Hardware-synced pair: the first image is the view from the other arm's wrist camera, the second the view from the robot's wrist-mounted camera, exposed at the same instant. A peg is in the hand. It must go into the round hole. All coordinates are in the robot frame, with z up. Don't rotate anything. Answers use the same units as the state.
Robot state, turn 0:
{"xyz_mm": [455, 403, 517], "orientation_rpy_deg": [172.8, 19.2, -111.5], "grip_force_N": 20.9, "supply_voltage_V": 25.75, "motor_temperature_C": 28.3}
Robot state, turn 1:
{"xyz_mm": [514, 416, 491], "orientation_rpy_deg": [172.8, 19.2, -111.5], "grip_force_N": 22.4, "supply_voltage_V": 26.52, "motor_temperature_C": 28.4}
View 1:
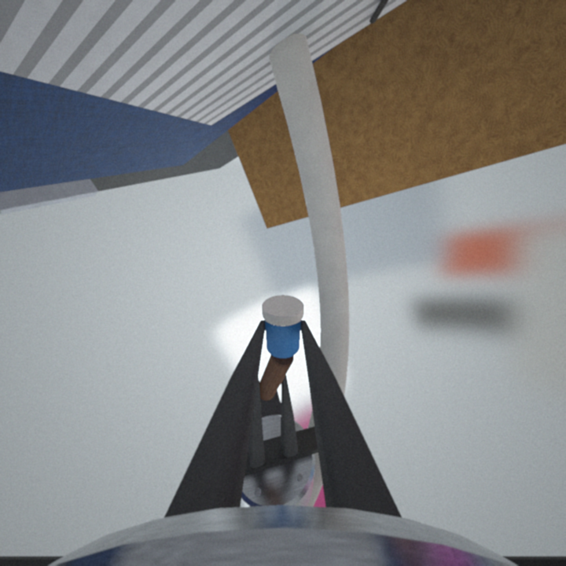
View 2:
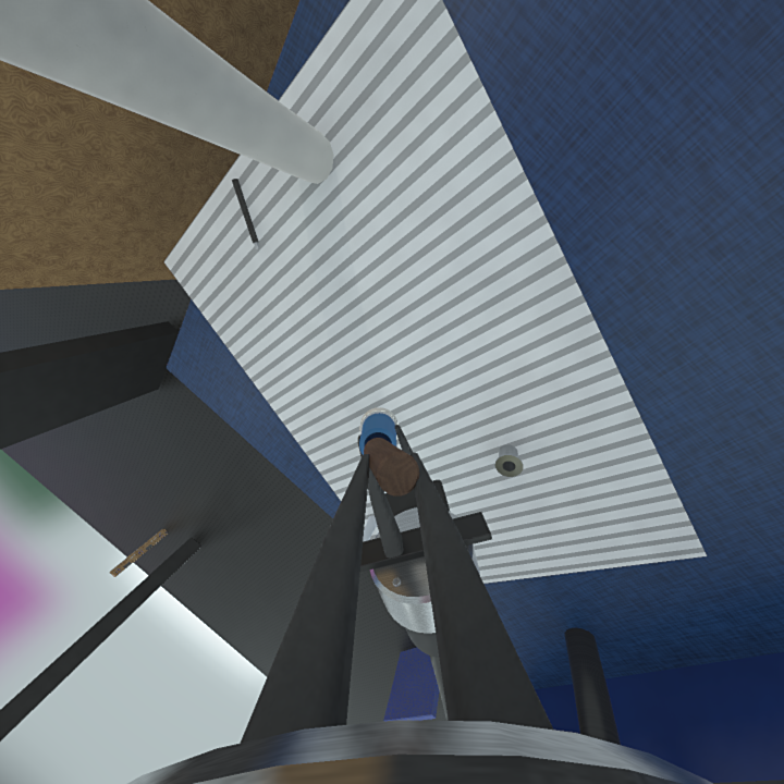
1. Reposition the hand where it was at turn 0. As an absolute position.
[455, 403, 517]
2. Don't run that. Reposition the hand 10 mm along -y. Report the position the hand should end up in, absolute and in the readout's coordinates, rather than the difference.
[514, 406, 491]
